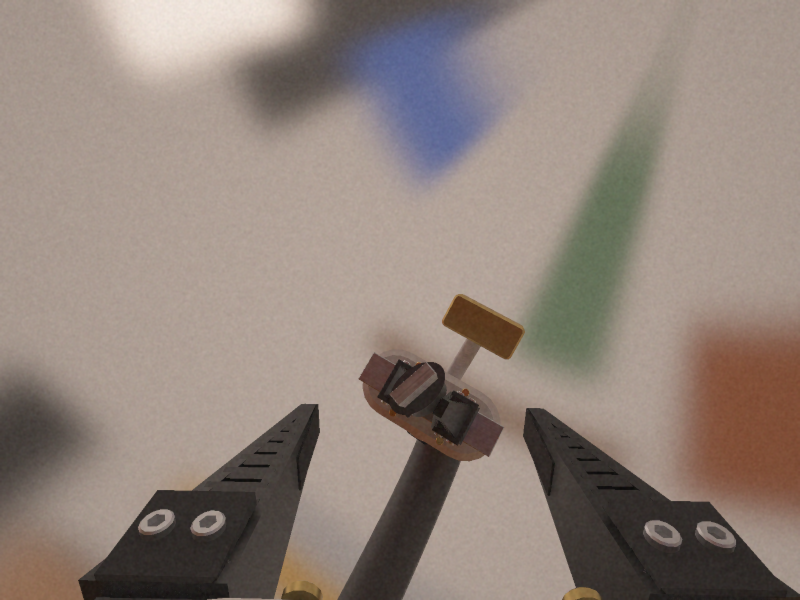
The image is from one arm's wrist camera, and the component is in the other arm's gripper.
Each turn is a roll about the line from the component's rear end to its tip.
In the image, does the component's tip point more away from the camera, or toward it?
Toward
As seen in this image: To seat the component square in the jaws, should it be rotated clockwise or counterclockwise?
Counterclockwise
